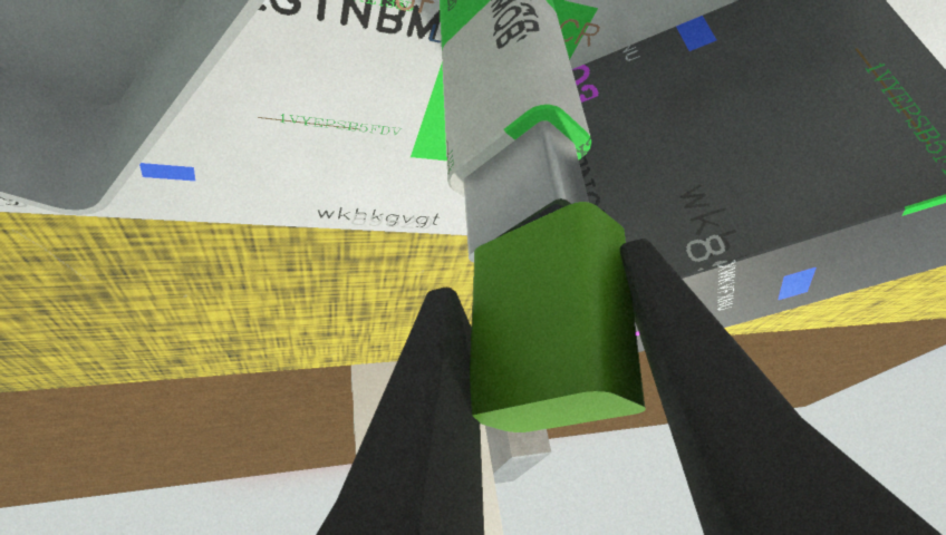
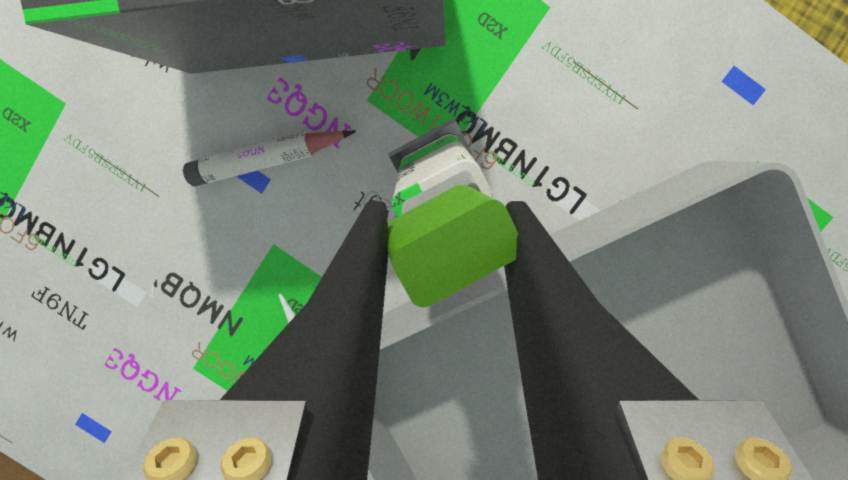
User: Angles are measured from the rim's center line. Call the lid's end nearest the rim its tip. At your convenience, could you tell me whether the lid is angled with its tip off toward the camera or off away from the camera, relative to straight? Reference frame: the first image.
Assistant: Toward
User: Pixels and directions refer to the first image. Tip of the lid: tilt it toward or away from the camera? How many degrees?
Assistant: Away, 6°
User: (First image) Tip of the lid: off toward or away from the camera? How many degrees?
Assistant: Toward, 6°
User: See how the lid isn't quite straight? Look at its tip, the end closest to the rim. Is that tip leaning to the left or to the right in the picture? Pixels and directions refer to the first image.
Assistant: Right
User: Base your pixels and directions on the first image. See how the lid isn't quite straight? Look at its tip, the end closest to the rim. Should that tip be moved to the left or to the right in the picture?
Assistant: Left
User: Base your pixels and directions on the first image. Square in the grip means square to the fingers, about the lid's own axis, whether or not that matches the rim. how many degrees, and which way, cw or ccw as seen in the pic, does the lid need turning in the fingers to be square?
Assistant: 27° cw
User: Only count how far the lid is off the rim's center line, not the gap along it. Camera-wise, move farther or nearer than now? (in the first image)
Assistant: Farther
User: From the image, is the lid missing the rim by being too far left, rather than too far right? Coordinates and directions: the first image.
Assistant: No
